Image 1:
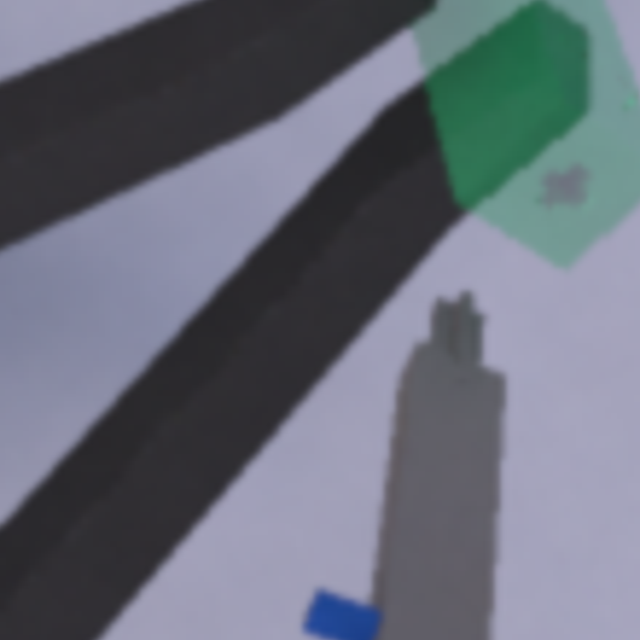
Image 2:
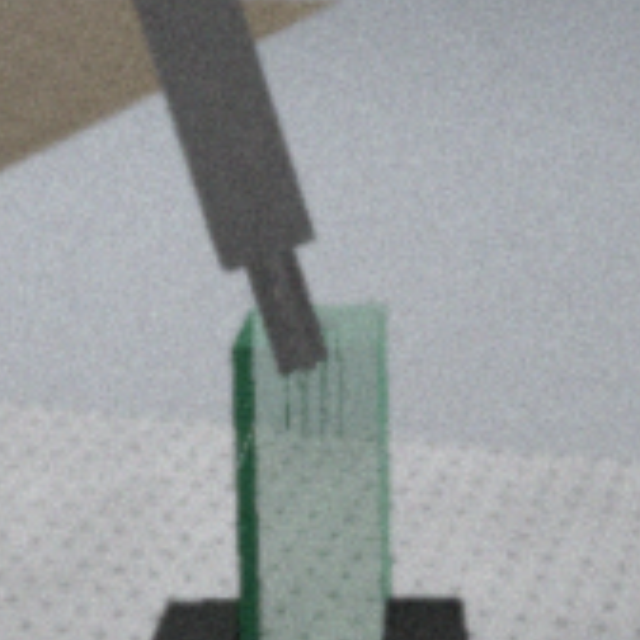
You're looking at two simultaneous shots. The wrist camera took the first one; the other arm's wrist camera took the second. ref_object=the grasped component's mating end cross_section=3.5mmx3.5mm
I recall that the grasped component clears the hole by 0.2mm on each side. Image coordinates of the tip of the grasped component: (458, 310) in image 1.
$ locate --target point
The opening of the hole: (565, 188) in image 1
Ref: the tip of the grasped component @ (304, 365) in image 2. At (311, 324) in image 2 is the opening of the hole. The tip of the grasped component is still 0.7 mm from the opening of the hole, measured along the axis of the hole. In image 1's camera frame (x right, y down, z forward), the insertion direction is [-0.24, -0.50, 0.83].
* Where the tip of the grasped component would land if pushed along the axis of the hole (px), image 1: (457, 303)
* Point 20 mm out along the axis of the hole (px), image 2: (305, 63)
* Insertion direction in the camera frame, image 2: [0.01, 1.00, 0.09]
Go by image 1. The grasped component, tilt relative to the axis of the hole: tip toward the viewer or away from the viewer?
Away
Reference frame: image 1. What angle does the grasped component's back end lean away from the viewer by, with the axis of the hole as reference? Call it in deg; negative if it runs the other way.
-13.0
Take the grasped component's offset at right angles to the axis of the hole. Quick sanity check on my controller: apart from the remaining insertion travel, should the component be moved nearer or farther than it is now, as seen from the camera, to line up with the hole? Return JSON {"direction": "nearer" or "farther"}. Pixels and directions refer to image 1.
{"direction": "nearer"}
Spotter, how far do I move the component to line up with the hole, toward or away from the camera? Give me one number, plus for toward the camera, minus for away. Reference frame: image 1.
+7 mm
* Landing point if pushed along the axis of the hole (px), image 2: (304, 376)
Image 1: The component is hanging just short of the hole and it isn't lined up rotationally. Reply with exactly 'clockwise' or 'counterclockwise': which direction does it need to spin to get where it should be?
clockwise
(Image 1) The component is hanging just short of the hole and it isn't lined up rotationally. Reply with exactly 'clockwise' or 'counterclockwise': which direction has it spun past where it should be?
counterclockwise
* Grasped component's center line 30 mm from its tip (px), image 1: (434, 577)
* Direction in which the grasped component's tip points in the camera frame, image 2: [0.29, 0.95, 0.10]
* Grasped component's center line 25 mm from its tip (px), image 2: (192, 20)
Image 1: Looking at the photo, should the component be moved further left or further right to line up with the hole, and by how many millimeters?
Further right, 9 mm
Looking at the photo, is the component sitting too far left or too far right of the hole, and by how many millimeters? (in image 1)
Too far left, 9 mm
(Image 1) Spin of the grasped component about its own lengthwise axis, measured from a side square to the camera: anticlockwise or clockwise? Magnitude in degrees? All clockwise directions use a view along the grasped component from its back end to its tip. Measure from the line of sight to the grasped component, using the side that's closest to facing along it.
Unclear from this view: probably between 48.0° clockwise and 14.0° clockwise. I'd look again from closer, or from another side.
